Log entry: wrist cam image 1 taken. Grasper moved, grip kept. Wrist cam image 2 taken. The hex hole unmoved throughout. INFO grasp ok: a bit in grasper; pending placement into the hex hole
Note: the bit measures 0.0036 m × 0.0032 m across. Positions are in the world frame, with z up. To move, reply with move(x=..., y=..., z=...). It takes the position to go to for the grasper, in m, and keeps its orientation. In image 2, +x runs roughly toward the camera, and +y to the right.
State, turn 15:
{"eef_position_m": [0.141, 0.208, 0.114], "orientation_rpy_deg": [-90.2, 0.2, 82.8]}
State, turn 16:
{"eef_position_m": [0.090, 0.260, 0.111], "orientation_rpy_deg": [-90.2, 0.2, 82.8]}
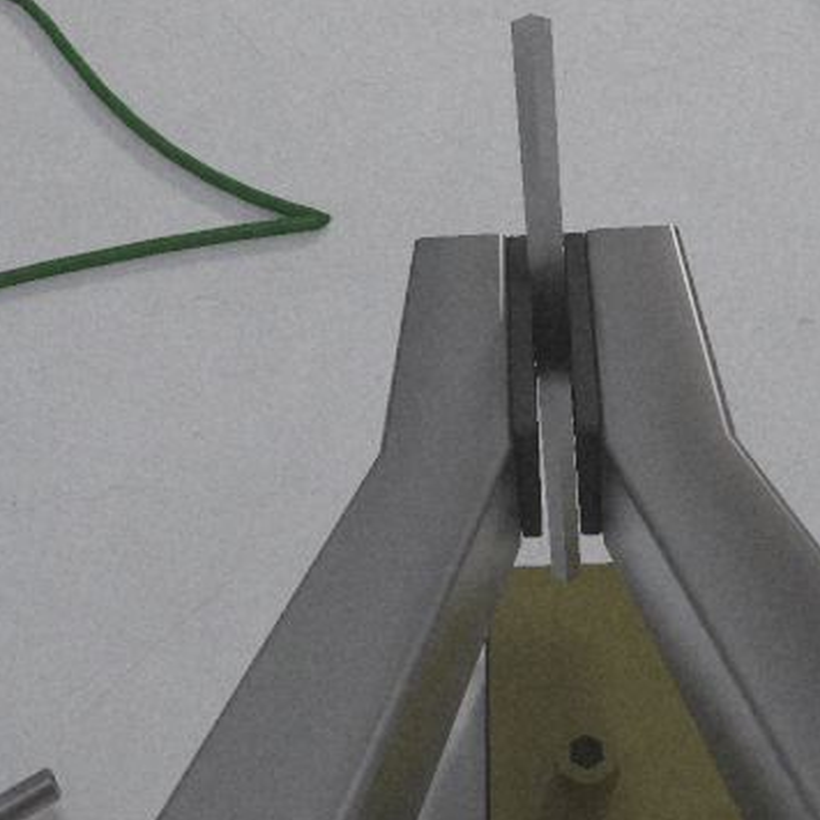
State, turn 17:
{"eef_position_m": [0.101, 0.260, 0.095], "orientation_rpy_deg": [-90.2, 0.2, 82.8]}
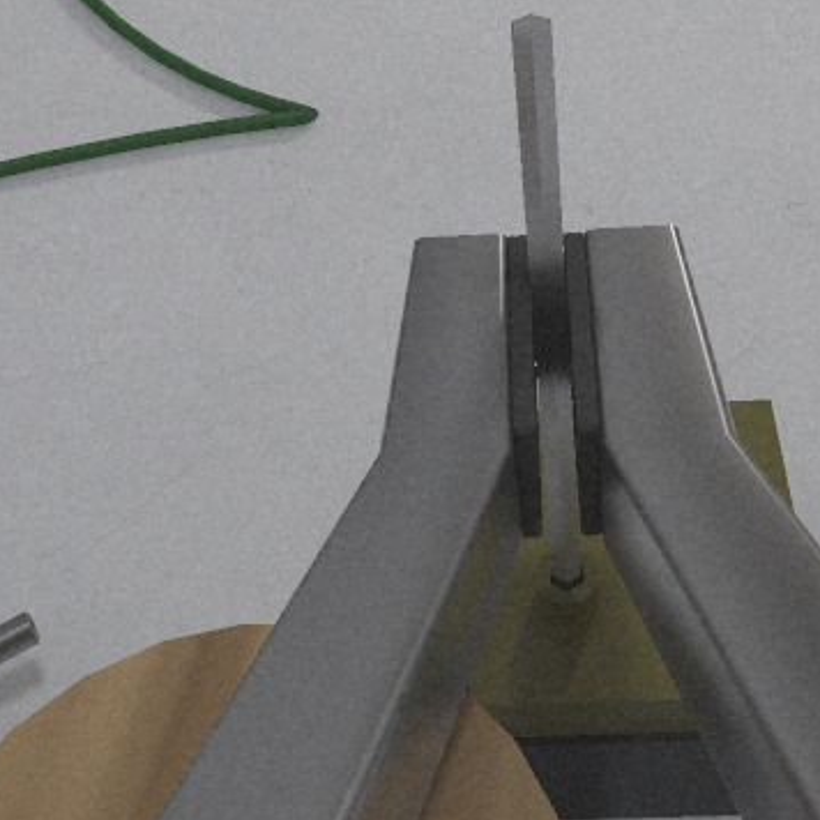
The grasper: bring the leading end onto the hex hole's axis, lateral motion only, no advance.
move(x=0.101, y=0.260, z=0.095)
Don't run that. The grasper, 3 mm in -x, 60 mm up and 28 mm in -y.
move(x=0.098, y=0.232, z=0.155)
